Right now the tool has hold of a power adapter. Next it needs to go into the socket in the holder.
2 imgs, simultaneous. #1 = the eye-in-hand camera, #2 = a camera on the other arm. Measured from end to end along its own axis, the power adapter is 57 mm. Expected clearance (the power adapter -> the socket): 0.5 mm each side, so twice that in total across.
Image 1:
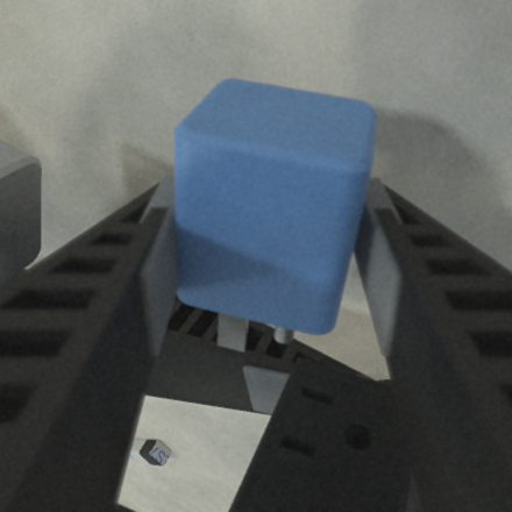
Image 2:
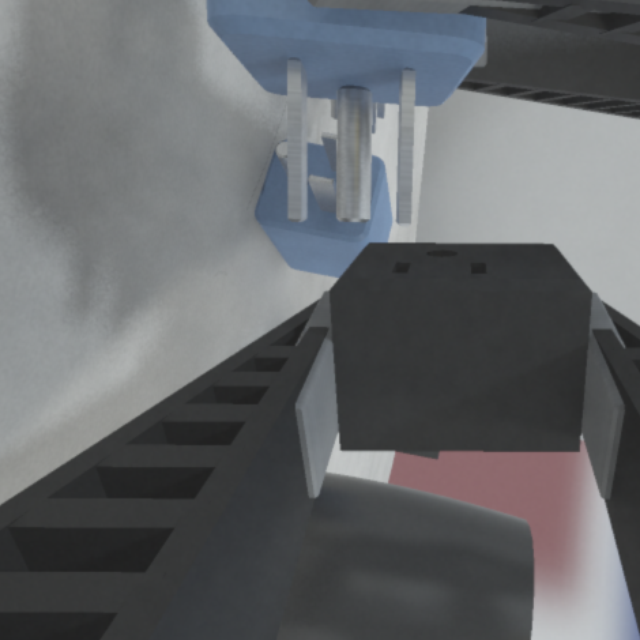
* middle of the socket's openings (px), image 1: x=330, y=427
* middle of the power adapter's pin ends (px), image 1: x=259, y=330
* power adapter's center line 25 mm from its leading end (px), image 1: x=269, y=251
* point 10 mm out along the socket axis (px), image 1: x=331, y=394
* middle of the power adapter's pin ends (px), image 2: x=352, y=222
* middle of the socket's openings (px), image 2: x=441, y=260
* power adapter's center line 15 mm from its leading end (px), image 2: x=353, y=104
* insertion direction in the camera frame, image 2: [-0.01, 0.96, 0.30]
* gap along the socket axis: 10 mm
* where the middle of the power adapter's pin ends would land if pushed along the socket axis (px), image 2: x=356, y=295
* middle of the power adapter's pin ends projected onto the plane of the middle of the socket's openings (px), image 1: x=261, y=360

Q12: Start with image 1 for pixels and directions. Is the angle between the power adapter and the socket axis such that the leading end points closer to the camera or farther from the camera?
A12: farther

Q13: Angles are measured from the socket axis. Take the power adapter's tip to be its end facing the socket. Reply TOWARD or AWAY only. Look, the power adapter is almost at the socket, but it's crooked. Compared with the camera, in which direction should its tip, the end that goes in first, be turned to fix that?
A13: TOWARD

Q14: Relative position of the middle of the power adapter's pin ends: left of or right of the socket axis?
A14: left

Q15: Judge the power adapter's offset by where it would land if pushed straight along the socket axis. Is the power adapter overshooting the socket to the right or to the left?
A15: left

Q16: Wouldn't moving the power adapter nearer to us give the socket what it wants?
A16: Yes

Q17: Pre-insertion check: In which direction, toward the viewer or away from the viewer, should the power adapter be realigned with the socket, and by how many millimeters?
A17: Toward the viewer, 18 mm

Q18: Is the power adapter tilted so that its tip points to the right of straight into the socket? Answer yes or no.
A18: no

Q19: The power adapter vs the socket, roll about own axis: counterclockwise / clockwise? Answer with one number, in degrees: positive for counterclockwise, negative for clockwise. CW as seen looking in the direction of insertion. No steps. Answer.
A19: 10

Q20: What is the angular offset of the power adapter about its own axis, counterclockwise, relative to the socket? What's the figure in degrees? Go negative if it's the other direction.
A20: 10
